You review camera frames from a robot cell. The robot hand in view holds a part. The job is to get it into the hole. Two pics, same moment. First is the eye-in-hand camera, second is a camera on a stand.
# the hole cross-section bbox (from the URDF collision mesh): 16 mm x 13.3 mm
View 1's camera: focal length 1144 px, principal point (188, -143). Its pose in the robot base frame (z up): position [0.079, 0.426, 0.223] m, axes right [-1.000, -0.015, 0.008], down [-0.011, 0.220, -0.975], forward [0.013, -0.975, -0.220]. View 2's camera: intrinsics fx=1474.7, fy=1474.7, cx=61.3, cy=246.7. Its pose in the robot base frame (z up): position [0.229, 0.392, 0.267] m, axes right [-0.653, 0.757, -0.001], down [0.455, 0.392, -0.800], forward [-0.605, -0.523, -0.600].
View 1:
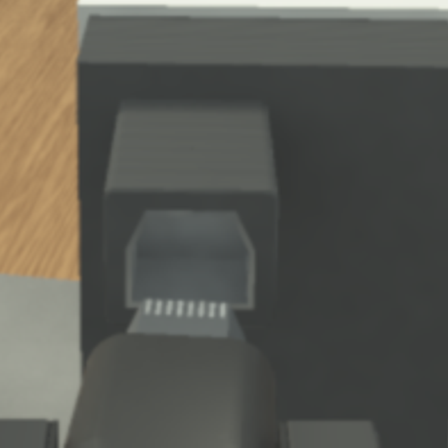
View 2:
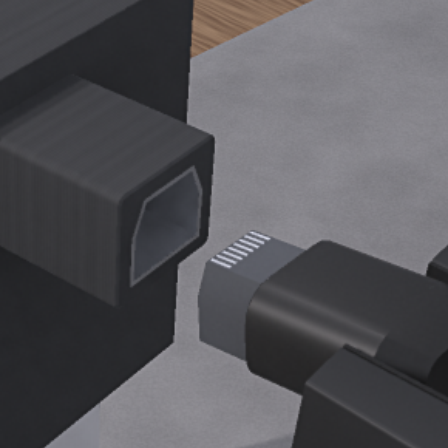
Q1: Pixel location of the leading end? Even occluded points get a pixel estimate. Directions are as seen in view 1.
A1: (185, 348)
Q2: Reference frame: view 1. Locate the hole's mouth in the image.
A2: (190, 259)
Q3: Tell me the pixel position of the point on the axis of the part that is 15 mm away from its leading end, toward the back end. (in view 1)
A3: (177, 416)
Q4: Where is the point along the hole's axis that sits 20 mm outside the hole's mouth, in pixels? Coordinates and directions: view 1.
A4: (188, 353)
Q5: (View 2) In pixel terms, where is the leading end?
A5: (229, 281)
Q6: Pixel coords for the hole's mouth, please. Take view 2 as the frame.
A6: (167, 222)
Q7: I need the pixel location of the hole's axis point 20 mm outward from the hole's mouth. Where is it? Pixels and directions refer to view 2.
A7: (276, 275)
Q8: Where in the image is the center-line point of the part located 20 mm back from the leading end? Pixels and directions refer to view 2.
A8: (341, 327)
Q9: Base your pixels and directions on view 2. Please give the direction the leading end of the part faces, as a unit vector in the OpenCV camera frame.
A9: [-0.72, -0.31, 0.62]
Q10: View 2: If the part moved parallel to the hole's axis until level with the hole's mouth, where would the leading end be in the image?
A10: (164, 248)
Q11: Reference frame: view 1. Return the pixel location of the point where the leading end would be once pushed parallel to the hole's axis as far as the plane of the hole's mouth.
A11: (187, 291)
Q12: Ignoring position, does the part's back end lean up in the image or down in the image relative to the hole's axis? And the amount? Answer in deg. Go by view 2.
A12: 3 degrees up
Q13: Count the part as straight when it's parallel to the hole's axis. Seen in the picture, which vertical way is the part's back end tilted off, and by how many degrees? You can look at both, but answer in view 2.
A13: Up, 3°
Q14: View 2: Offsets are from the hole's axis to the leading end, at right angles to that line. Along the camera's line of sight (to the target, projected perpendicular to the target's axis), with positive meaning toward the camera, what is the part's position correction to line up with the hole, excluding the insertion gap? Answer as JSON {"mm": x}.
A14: {"mm": 2.9}
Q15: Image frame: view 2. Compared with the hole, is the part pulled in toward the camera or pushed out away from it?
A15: Pushed out
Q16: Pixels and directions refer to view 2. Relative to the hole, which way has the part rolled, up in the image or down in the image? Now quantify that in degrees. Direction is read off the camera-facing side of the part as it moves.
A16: 0 degrees
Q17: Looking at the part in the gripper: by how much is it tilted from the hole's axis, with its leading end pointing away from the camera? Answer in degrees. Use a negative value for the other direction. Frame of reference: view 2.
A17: 7
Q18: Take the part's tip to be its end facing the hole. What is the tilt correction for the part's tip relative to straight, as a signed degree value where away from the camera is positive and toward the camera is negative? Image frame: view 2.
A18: -7°
